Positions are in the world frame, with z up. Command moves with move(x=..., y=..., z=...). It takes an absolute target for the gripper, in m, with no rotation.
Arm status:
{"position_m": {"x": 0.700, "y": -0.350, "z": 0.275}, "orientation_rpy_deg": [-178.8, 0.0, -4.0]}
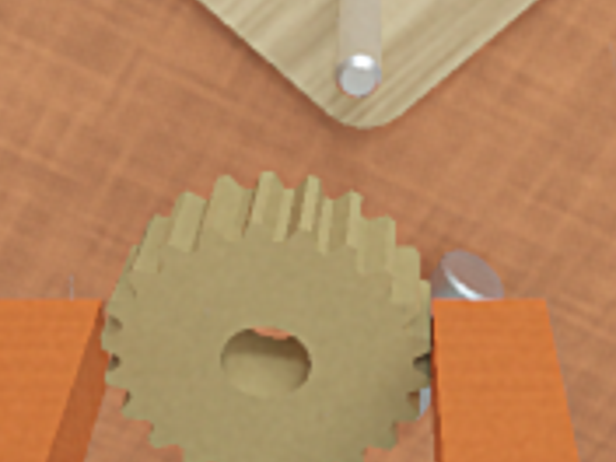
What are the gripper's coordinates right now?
{"x": 0.700, "y": -0.350, "z": 0.275}
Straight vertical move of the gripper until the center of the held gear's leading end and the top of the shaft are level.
move(x=0.700, y=-0.350, z=0.211)
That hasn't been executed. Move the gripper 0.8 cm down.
move(x=0.700, y=-0.350, z=0.267)
